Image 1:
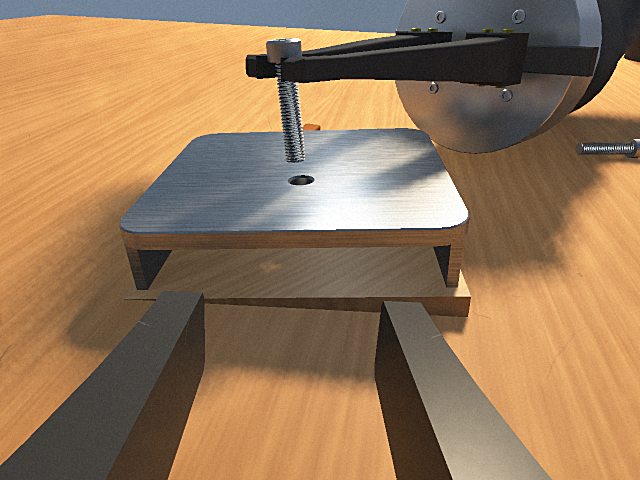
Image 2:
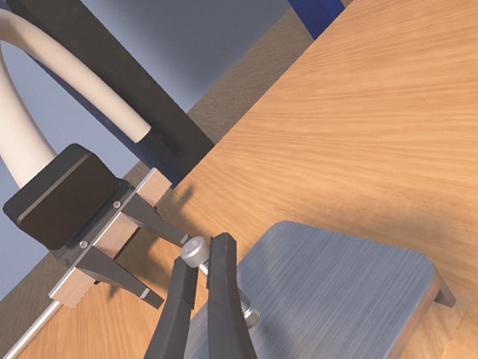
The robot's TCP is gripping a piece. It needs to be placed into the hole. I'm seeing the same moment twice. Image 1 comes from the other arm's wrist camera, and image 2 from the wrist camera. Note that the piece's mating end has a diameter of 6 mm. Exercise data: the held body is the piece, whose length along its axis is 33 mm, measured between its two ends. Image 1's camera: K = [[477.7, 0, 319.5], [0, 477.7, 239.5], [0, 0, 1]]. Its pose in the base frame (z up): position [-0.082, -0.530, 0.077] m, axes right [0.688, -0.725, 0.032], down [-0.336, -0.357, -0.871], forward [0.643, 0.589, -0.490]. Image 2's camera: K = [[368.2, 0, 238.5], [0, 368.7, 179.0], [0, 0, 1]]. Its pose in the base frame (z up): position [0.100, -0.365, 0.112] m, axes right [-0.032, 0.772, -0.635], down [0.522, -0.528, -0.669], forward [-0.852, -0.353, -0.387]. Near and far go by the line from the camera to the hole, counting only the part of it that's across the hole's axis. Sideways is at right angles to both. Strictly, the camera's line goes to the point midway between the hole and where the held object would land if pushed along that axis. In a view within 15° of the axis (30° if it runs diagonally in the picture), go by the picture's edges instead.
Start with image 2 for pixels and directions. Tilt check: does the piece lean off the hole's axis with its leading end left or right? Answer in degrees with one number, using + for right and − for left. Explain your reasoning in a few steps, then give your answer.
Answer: Leading end at (244, 307)
30 mm back along its center line: (195, 251)
If it were straight, that would be at (191, 253)
The difference has a component of 4.2 px right
At about 3.14 px/mm, that's 4.2 / 3.14 = 1.3 mm
Its back end leans asin(1.3 / 30) = 2° that way, so its leading end points left
So: -2
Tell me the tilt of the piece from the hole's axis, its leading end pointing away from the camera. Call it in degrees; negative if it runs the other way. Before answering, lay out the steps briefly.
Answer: Leading end at (244, 307)
30 mm back along its center line: (195, 251)
If it were straight, that would be at (191, 253)
The difference has a component of 1.7 px closer to the camera
At about 1.3 px/mm, that's 1.7 / 1.3 = 1.3 mm
Its back end leans asin(1.3 / 30) = 2° that way, so its leading end points farther from the camera
So: 2
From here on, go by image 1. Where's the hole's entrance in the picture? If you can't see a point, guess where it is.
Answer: (301, 180)
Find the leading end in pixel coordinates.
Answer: (295, 159)
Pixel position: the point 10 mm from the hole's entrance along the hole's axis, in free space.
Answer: (299, 147)
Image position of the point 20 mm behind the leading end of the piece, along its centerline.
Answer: (288, 89)
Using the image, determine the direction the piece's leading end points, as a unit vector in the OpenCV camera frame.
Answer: [0.08, 0.89, 0.44]
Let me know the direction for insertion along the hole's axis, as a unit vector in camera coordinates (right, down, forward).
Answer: [0.04, 0.87, 0.49]
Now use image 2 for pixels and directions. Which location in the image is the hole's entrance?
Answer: (250, 319)
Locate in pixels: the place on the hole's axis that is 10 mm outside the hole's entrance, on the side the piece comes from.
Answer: (234, 302)
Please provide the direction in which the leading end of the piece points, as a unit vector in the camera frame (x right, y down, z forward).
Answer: [0.54, 0.75, 0.39]
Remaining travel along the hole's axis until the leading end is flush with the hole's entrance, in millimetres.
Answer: 6.0 mm
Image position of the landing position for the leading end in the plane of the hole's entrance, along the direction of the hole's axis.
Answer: (254, 317)
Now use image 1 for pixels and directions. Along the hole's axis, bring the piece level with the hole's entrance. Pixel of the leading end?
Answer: (296, 179)
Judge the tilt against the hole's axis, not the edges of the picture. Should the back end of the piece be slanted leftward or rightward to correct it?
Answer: It should be slanted rightward.
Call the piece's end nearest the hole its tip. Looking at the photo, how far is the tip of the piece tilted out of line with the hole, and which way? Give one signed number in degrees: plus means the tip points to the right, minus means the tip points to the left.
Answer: 2°
